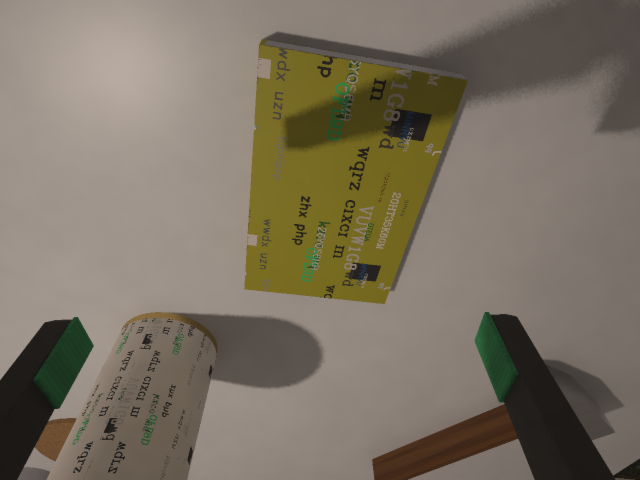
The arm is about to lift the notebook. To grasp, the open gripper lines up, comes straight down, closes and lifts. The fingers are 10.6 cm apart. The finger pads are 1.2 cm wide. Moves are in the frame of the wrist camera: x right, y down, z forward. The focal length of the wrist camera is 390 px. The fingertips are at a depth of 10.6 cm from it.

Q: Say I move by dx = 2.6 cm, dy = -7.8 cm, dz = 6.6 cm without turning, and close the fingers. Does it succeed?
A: Yes.

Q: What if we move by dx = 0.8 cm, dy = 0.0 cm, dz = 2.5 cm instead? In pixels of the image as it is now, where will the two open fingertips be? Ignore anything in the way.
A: (154, 313) and (470, 309)

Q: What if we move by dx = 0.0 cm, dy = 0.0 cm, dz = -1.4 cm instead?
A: (51, 345) and (502, 339)
